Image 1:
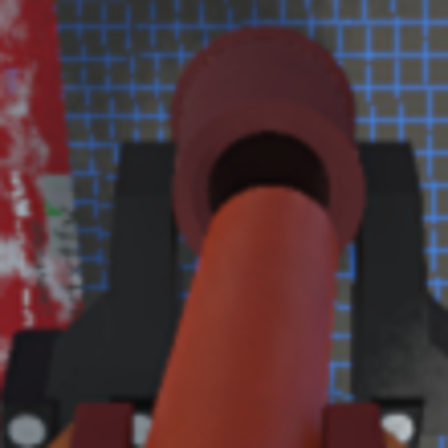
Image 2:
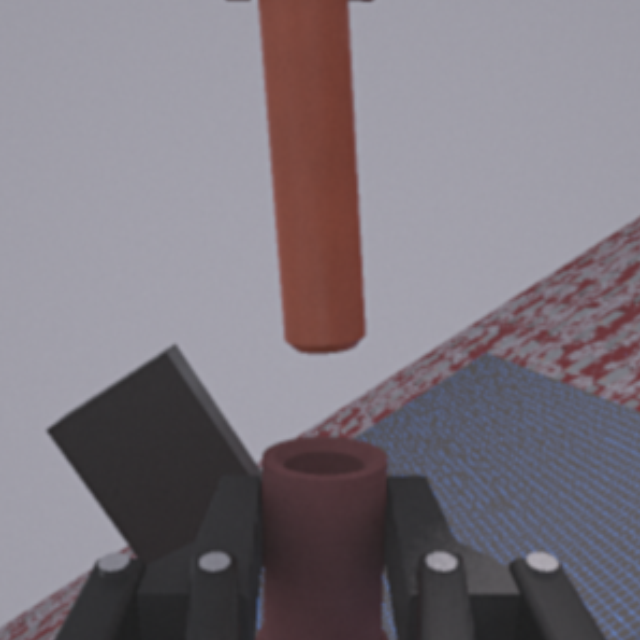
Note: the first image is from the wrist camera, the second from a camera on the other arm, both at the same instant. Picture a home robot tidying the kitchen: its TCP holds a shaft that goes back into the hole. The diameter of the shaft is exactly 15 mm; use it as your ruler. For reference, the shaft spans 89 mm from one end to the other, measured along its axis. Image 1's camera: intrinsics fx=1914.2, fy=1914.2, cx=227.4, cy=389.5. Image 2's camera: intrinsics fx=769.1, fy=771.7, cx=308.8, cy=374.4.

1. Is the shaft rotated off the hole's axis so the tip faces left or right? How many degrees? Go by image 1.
right, 4.3°

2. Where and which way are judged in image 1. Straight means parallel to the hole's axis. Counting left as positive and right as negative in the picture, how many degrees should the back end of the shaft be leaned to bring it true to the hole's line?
-4.3°

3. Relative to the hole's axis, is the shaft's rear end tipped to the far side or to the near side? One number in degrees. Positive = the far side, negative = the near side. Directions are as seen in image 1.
-0.5
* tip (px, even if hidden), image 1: (272, 246)
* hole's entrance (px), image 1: (268, 195)
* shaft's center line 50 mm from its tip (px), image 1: (242, 410)
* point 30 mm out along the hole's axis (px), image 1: (274, 270)
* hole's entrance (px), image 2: (324, 456)
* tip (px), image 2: (325, 347)
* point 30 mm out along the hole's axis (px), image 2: (326, 298)
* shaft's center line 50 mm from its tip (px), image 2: (306, 53)
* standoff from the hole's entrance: 21.0 mm
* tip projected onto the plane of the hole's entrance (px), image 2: (324, 456)
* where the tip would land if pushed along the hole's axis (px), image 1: (268, 195)

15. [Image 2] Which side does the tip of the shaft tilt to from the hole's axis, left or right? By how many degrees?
right, 4.4°

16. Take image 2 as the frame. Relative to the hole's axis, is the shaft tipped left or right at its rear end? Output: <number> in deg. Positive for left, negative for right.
4.4
